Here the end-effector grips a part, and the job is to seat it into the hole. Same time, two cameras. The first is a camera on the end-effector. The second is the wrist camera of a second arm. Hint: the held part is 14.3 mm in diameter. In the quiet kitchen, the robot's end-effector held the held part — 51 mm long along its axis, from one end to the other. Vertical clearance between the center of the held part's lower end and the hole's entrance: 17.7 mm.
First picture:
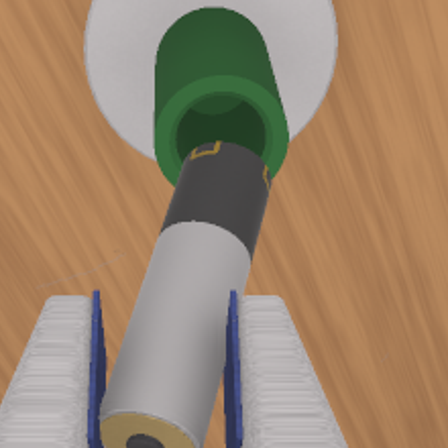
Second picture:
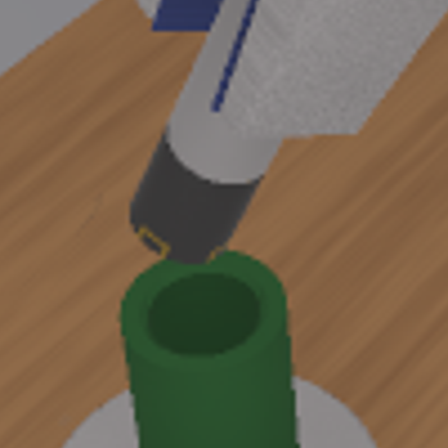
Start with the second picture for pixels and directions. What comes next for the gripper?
Tilt the part's back end 22° left and 8° away from the camera, pivoting on its tip. Move the part 2 mm right and 1 mm away from the camera. Then guide it straight in.
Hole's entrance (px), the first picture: (221, 142)
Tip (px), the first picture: (227, 176)
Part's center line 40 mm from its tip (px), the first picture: (165, 380)
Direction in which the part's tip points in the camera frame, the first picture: [0.24, -0.81, 0.54]
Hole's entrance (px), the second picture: (203, 308)
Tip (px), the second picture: (179, 223)
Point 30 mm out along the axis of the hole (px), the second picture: (184, 151)
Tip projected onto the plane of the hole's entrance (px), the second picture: (190, 313)
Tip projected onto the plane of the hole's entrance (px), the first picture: (221, 131)
